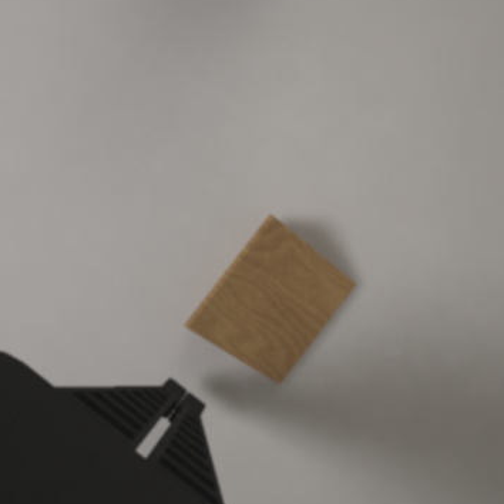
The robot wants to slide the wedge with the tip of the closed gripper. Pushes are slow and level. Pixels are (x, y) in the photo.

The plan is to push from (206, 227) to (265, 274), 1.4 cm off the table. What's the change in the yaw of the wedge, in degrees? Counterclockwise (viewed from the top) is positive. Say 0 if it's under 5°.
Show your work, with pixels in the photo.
In the photo, it goes mostly right.
The center of mass is at (264, 293).
The push's line passes above the center of mass.
Pushing right, above the center of mass, turns it clockwise.
Answer: -13
